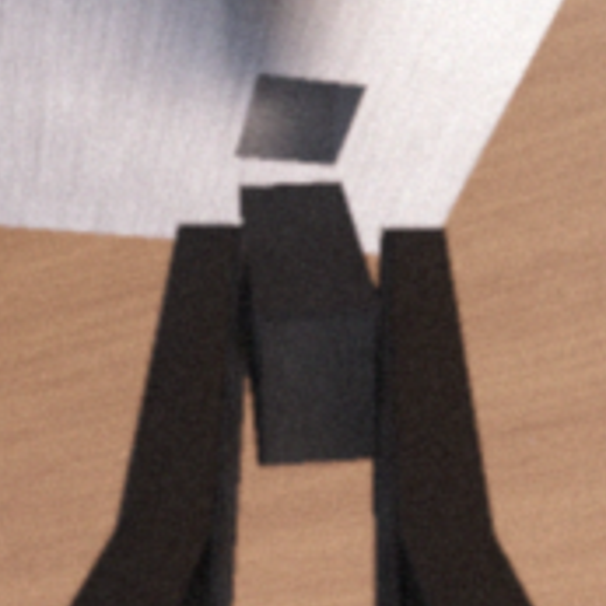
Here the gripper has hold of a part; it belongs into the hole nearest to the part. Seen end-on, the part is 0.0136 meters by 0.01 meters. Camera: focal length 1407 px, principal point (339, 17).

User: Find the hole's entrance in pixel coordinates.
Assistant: (298, 122)

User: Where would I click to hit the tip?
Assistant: (290, 245)

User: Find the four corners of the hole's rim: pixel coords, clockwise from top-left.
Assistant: (258, 73), (369, 84), (336, 167), (232, 157)

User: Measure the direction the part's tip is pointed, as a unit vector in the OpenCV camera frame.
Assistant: [-0.11, -0.26, 0.96]

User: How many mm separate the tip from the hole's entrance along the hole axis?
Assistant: 12.1 mm

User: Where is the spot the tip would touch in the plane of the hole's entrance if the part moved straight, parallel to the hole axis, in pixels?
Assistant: (287, 142)

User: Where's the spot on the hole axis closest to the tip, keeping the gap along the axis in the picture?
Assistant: (302, 225)

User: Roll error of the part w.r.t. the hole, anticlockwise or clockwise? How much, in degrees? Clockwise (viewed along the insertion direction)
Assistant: Anticlockwise, 10°

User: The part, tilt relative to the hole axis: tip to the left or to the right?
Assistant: Left

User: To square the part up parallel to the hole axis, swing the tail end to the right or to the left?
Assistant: Left

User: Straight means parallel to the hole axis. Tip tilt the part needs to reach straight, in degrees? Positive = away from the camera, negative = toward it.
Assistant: -35°

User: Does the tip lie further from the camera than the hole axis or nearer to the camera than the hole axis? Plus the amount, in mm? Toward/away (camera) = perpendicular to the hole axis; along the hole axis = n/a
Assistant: Further, 3.6 mm

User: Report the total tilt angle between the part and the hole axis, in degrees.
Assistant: 35°

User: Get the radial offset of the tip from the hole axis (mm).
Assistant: 3.8 mm
